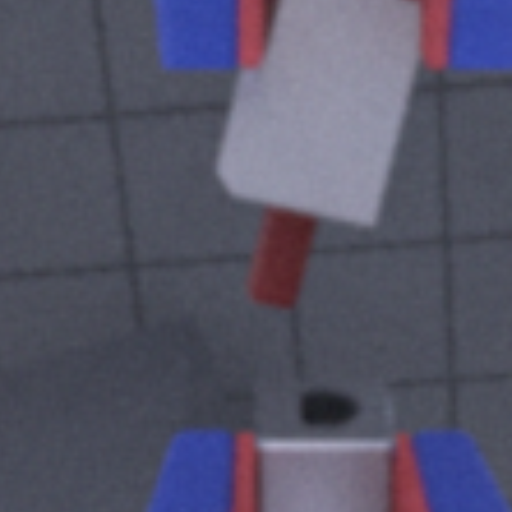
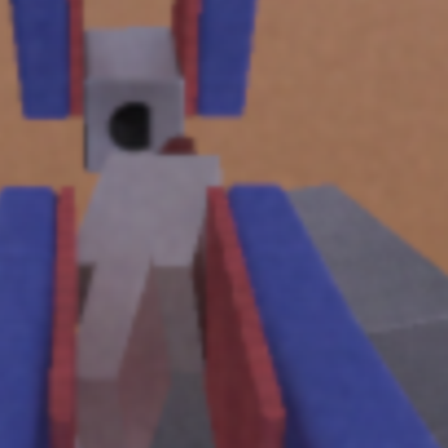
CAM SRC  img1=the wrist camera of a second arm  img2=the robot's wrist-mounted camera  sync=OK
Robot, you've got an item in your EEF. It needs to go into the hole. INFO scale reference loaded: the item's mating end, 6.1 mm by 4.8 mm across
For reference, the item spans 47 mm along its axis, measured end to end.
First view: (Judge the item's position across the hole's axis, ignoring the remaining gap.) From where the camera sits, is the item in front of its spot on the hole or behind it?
in front

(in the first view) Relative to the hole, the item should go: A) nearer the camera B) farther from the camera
B

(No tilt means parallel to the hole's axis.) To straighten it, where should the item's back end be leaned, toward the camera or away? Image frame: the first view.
It should be leaned toward the camera.

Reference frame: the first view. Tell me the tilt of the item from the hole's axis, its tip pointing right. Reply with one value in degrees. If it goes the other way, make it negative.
-14

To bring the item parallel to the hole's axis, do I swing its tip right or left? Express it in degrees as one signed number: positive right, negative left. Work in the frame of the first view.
14
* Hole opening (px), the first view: (323, 408)
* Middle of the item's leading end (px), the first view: (266, 298)
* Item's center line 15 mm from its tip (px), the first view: (304, 148)
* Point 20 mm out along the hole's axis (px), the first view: (326, 225)
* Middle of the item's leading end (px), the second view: (184, 155)
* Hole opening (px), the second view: (134, 127)
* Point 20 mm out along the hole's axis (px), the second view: (141, 186)
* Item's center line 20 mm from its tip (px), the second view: (154, 255)
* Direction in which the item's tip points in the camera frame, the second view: [0.24, -0.44, 0.86]
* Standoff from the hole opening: 13 mm
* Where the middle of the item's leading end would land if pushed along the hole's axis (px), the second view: (176, 119)
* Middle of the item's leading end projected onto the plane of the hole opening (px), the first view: (266, 413)

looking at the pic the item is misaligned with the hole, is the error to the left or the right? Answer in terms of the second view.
to the right

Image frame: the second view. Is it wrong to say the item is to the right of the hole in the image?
No

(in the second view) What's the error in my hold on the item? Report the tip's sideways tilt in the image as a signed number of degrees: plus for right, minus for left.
16°
